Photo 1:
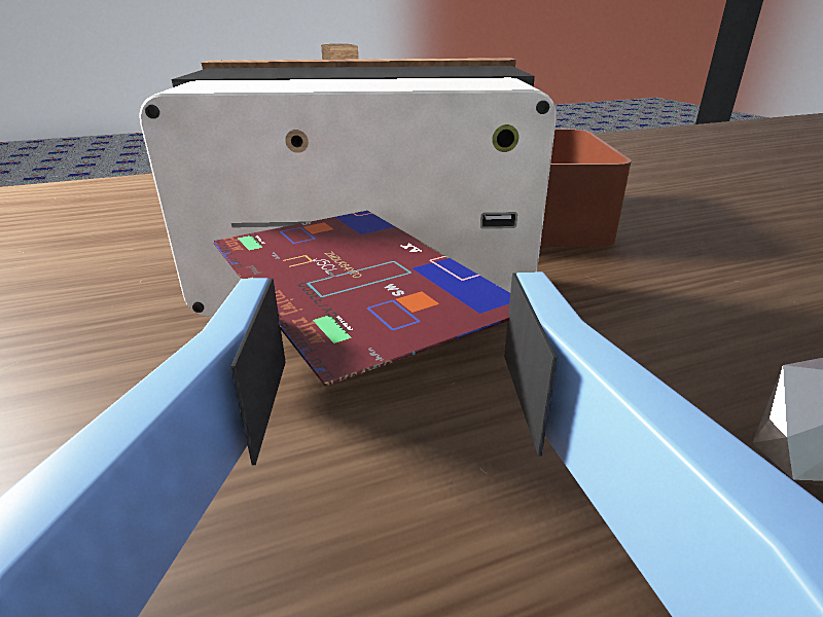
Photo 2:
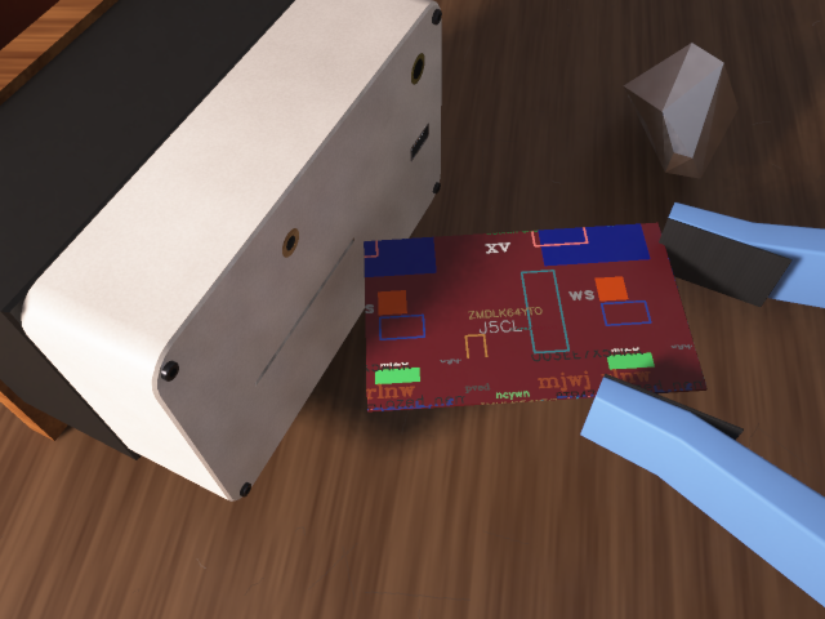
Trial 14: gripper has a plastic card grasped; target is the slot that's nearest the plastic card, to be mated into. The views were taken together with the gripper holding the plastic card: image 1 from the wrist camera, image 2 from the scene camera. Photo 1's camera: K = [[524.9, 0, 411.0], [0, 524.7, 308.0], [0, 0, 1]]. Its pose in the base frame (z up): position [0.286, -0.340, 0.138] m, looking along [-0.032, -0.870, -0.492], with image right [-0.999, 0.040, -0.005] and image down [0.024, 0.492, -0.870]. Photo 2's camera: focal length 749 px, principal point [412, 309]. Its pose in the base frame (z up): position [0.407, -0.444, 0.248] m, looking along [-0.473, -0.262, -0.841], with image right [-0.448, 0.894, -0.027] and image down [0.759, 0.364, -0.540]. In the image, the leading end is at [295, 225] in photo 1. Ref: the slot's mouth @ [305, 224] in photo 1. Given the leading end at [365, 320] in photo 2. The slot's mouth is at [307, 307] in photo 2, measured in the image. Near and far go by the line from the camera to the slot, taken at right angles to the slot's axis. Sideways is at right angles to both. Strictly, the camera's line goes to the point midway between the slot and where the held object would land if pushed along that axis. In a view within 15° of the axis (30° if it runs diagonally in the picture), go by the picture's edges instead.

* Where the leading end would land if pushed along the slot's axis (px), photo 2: [304, 294]
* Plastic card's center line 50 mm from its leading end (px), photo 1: [364, 280]

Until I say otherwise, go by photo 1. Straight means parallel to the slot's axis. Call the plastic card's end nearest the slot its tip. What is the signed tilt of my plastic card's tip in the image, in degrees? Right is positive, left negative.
-26°

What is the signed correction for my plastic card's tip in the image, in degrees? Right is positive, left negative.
26°

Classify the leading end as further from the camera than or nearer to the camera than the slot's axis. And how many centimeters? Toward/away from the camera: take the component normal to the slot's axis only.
Nearer, 0.59 cm

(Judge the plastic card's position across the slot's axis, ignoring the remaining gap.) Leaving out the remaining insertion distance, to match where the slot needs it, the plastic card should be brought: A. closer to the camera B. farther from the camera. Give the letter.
B
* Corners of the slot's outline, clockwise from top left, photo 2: [353, 238], [353, 242], [257, 384], [255, 381]
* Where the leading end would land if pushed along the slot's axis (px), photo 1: [303, 206]
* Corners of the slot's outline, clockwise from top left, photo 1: [232, 223], [378, 220], [378, 224], [233, 227]

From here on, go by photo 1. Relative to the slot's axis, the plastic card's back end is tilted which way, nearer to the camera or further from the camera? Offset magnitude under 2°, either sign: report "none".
Nearer
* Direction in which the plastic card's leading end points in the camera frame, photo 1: [-0.53, -0.41, 0.74]
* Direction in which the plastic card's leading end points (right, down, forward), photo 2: [-1.00, 0.06, 0.00]
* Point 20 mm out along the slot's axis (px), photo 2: [369, 333]
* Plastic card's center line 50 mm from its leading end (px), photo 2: [548, 309]
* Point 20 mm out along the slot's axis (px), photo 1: [297, 244]
